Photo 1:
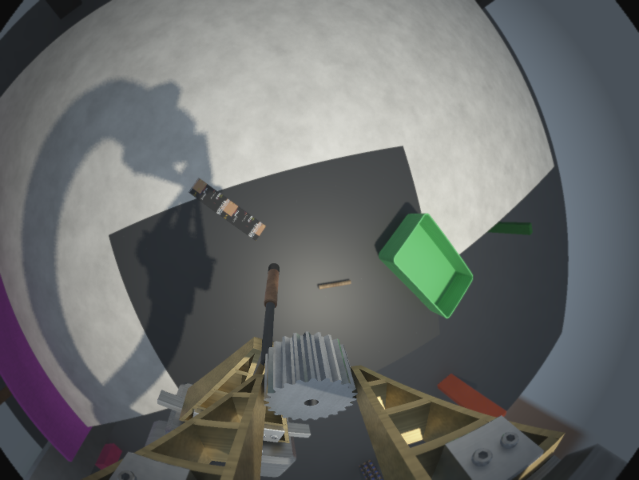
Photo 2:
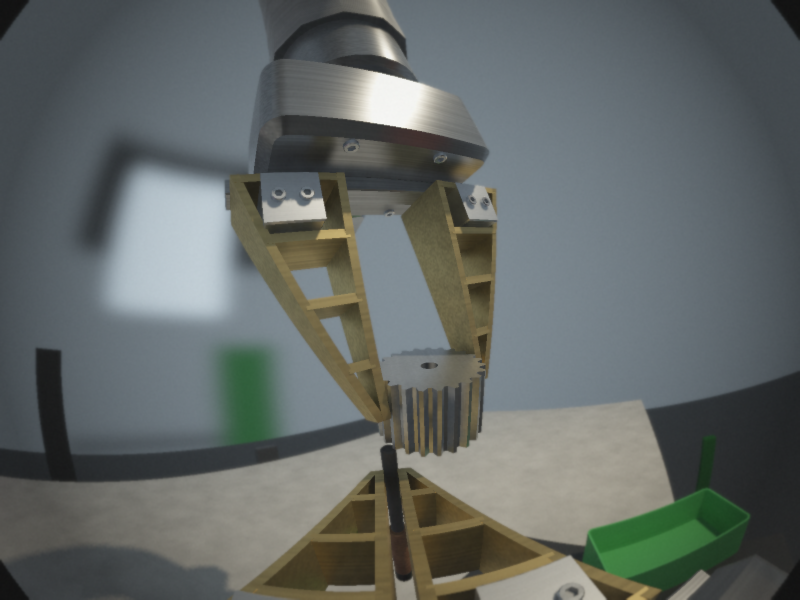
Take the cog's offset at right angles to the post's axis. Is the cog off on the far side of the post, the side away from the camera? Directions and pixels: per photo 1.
No

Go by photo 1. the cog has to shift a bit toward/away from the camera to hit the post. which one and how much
away, 4.2 mm

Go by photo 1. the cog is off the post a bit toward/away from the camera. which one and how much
toward, 4.2 mm

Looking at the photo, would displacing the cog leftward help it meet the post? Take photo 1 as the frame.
Yes

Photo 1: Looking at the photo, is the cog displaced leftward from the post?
No
